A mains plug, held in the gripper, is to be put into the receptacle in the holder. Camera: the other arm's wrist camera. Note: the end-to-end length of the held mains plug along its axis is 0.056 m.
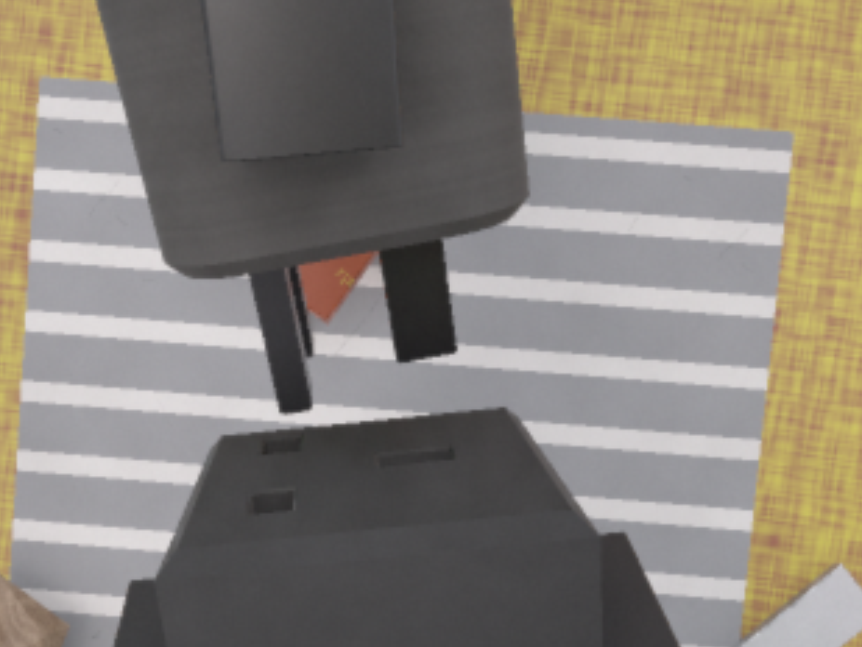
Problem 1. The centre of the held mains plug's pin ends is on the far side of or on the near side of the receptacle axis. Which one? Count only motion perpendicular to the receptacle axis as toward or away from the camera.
far side
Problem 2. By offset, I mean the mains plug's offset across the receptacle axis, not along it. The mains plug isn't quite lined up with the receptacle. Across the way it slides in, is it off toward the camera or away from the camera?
away
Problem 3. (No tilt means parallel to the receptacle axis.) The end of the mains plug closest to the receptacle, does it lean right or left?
It leans right.
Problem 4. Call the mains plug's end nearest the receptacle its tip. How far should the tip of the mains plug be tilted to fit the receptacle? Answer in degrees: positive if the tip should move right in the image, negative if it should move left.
-4°
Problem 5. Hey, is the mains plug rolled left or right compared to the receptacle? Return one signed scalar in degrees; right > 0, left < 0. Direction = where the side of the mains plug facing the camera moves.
0
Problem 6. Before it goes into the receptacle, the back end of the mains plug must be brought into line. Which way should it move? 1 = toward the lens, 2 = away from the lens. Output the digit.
2
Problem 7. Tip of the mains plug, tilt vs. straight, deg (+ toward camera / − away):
-5°
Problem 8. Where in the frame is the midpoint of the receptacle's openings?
(353, 462)
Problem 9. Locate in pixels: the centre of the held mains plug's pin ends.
(370, 365)
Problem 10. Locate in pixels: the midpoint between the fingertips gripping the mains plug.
(318, 158)
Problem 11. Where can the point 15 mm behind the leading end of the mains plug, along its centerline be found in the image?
(350, 251)
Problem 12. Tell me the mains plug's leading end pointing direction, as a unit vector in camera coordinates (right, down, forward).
[0.17, 0.88, 0.43]
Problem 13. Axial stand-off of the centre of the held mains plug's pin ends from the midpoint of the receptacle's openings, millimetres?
9 mm
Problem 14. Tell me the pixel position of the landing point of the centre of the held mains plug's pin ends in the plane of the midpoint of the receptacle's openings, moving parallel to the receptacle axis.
(376, 429)
